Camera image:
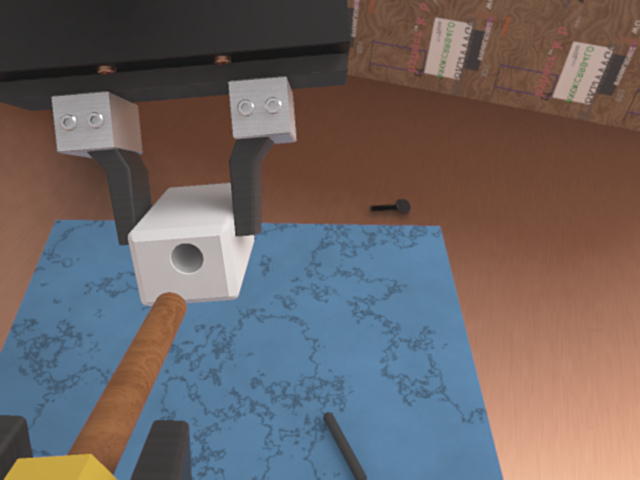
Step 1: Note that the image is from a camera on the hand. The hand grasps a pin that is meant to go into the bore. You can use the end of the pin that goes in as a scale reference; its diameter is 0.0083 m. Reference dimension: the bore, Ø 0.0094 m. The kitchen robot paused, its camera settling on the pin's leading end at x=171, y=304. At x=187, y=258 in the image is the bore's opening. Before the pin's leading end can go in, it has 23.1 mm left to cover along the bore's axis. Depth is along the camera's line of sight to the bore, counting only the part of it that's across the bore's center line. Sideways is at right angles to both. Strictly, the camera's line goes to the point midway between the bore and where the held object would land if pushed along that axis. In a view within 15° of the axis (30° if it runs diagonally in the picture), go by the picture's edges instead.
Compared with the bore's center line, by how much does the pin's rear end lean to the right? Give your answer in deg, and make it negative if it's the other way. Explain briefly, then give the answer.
Leading end at x=171, y=304
50 mm back along its center line: x=105, y=434
If it were straight, that would be at x=105, y=434
The difference has a component of 0.0 px to the left
At about 5.72 px/mm, that's 0.0 / 5.72 = 0.0 mm
Its rear end leans asin(0.0 / 50) = 0° that way
Answer: 0
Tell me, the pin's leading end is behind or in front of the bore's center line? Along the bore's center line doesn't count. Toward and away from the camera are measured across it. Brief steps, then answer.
Leading end at x=171, y=304, bore at x=187, y=258
Gap along the axis ≈ 23.1 mm
Pushed straight in, it lands at x=190, y=268
Its miss has a component of 7.5 px away from the viewer
Scale that way ≈ 3.09 px/mm
Offset = 7.5 / 3.09 = 2.4 mm
Answer: behind
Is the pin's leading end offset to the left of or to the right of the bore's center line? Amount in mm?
right, 2.1 mm
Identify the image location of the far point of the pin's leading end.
x=166, y=314
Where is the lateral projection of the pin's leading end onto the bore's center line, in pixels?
x=168, y=293
